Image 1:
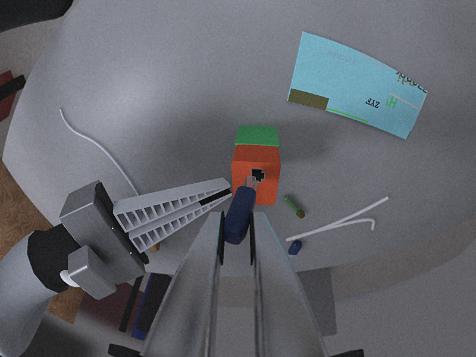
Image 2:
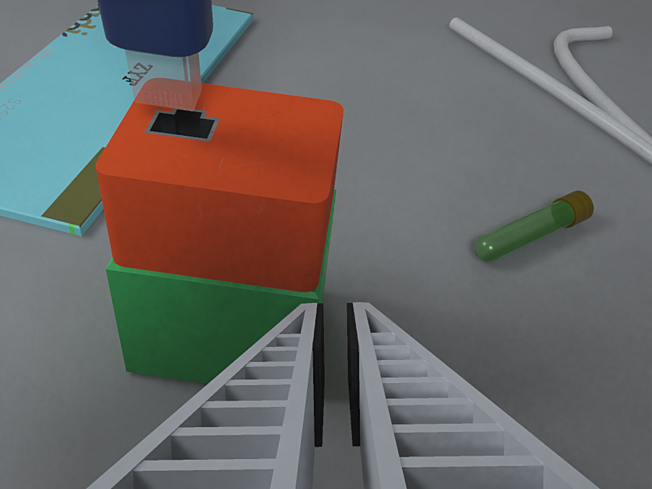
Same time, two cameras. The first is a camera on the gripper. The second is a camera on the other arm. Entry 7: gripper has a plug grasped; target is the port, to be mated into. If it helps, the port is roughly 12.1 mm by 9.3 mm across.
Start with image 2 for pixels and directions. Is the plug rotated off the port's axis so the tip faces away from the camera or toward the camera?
Away
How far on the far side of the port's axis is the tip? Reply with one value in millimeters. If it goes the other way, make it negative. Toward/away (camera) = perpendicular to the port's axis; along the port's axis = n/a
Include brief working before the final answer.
Image 2: tip at (169, 96), port at (182, 125)
Image 1: tip at (251, 181), port at (256, 175)
Let g be the gap along the axis, d the offset away from image 2's camera, and s the offset to the right in image 2
s ≈ -2.3 mm
In image 2 it looks 5.7 mm out along the axis: 0.83 g + 0.56 d + 0.01 s = 5.7
In image 1 it looks -3.8 mm across the axis (right is positive): 0.95 d + 0.3 s = -3.8
Solving: g = 9.1 mm, d = -3.3 mm
Answer: -3.3
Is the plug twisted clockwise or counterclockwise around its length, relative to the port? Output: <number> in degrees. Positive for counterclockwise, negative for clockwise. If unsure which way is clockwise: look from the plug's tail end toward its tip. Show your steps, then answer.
Across its tip, its midline runs from (140, 92) to (198, 101)
Matched to the port, that would run from (140, 92) to (198, 101)
So it's rolled about 0°
Answer: 0
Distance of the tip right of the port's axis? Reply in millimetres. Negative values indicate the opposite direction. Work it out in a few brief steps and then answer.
Tip at (169, 96), port at (182, 125)
Gap along the axis ≈ 9.1 mm
Pushed straight in, it lands at (172, 134)
Its miss has a component of 11.2 px left
Scale that way ≈ 4.89 px/mm
Offset = 11.2 / 4.89 = 2.3 mm
Answer: -2.3
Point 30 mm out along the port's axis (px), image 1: (255, 204)
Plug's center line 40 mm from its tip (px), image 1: (236, 225)
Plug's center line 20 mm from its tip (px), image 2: (156, 8)
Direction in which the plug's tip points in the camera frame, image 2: [-0.08, 0.60, 0.80]
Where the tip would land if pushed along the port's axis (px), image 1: (251, 174)
